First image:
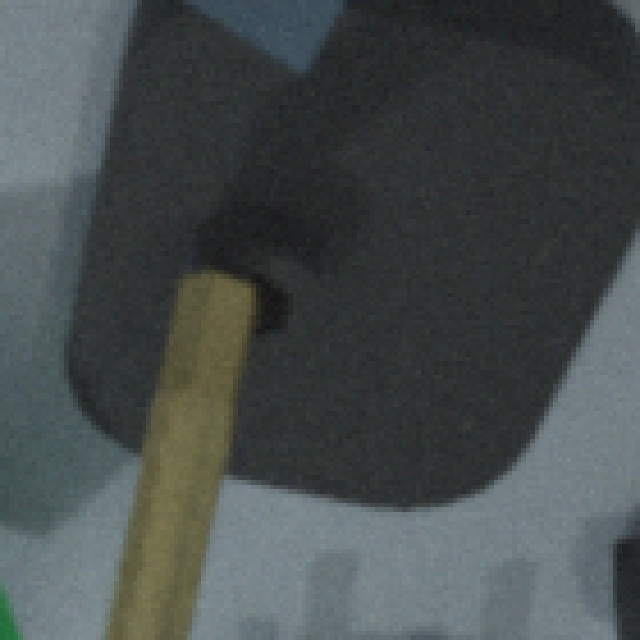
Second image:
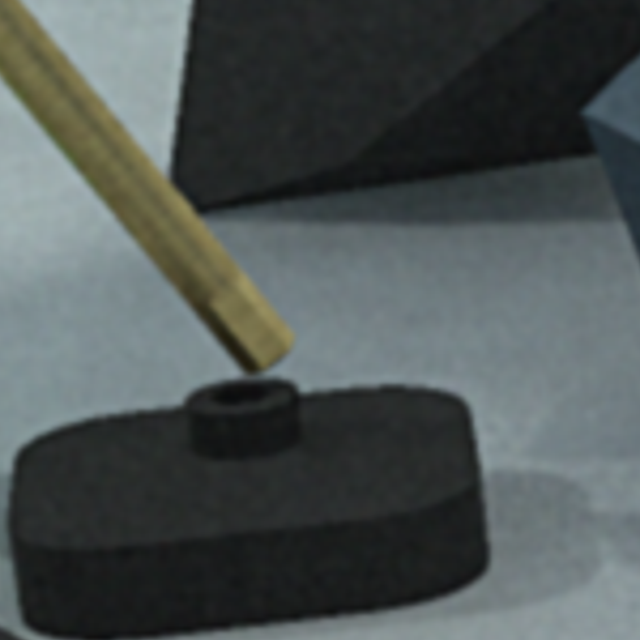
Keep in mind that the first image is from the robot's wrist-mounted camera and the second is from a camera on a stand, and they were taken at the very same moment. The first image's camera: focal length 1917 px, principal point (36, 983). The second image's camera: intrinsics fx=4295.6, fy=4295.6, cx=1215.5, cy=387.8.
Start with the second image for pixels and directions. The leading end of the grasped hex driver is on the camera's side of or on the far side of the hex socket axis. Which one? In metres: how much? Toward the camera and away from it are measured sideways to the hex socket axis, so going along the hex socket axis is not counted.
0.0032 m to the far side

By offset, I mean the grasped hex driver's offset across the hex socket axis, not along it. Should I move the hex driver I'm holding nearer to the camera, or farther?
I should move it nearer.

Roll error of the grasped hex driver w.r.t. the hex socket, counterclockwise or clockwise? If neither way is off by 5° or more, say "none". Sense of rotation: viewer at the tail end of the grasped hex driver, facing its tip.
counterclockwise

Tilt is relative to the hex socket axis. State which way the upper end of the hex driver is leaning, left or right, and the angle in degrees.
Left, 31.0 degrees
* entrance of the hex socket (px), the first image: (251, 307)
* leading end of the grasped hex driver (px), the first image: (221, 285)
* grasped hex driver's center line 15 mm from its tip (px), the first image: (183, 464)
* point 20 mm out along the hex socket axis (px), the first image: (230, 478)
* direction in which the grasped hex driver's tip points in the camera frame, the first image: [0.21, -0.98, -0.02]
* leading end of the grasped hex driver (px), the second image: (273, 358)
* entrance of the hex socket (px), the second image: (241, 395)
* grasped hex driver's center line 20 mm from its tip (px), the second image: (158, 218)
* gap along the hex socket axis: 0.0027 m
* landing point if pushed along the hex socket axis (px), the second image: (276, 382)
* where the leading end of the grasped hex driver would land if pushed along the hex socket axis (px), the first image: (224, 263)

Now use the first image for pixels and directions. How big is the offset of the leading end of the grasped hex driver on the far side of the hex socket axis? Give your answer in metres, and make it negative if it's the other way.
-0.0042
